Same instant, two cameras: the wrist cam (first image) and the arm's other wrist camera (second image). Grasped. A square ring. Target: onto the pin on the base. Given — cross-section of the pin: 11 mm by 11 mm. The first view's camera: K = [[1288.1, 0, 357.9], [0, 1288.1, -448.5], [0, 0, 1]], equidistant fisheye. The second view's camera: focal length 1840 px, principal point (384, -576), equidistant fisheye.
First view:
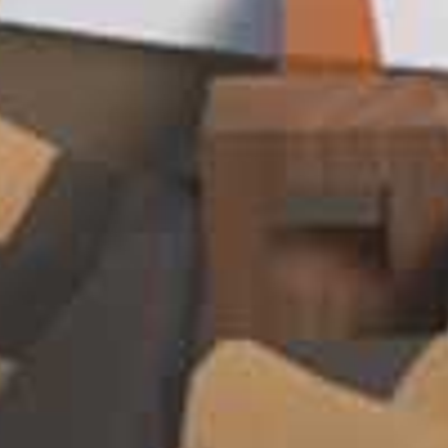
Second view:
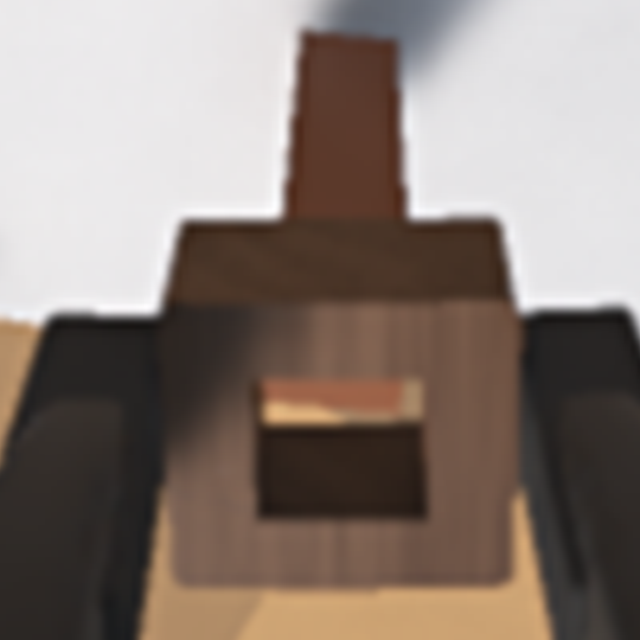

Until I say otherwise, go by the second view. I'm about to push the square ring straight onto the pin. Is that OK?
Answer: No. Roll the square ring 7° clockwise, as seen from its back end. Move the square ring 4.6 mm further from the camera. Then push it straight on.
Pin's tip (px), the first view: (327, 103)
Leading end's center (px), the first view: (325, 177)
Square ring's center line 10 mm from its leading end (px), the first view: (327, 220)
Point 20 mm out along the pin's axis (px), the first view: (332, 181)
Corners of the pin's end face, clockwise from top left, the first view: (282, 53), (383, 62), (372, 152), (272, 143)
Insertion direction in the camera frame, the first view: [-0.05, 0.04, 1.00]
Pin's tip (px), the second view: (337, 350)
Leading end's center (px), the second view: (342, 355)
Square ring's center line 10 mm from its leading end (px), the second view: (341, 423)
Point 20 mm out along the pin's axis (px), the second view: (334, 484)
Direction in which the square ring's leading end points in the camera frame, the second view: [-0.01, 0.01, 1.00]
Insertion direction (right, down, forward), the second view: [-0.01, 0.01, 1.00]
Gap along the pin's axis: 9.3 mm
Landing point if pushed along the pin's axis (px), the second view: (343, 299)
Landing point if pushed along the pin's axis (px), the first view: (323, 141)
